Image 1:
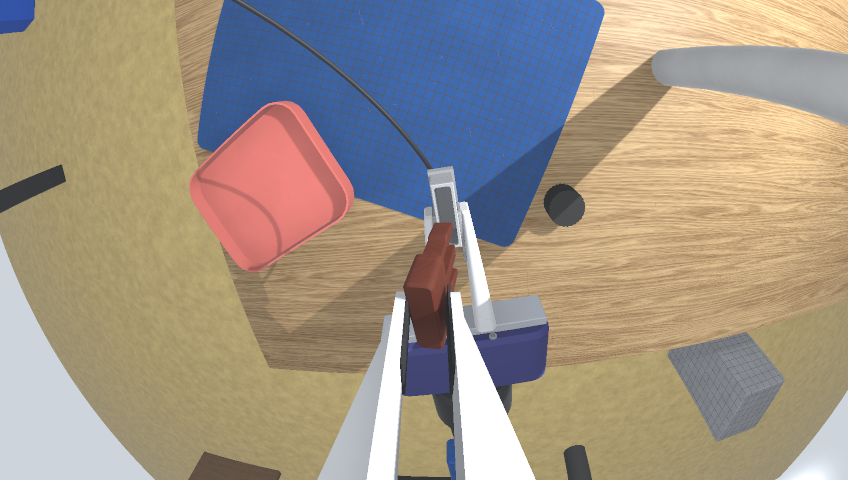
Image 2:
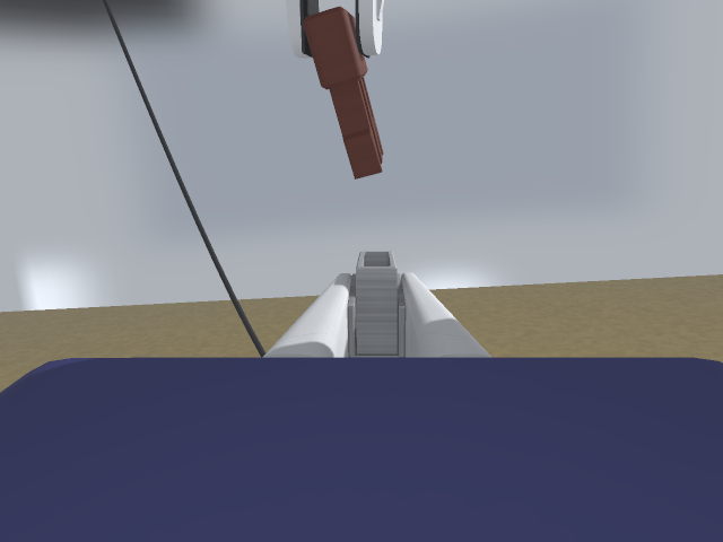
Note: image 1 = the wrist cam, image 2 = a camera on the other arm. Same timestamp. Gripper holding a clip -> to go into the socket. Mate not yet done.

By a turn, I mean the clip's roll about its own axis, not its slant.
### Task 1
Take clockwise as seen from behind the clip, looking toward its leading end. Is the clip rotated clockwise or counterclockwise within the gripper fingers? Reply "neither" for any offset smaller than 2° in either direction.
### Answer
Counterclockwise
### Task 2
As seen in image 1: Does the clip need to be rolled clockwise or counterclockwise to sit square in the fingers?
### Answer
Clockwise
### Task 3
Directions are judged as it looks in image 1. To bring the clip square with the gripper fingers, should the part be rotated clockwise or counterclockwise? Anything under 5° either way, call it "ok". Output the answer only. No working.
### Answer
Clockwise
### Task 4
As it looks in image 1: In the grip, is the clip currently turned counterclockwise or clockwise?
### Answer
Counterclockwise
